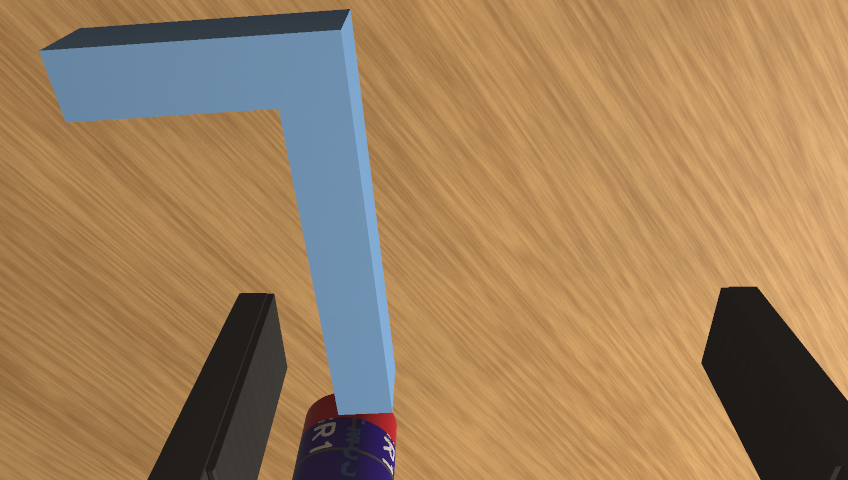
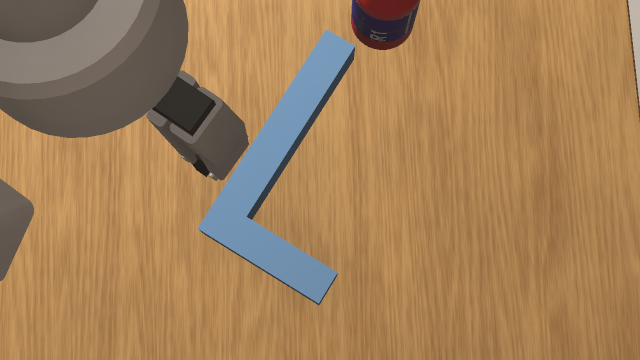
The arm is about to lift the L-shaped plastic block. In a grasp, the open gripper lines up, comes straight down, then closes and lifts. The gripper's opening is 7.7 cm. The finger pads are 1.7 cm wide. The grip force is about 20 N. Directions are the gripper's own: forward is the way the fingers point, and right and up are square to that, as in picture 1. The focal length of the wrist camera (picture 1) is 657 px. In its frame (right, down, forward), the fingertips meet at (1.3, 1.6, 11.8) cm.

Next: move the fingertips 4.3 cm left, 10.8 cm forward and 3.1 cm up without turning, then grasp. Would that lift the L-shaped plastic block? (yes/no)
no
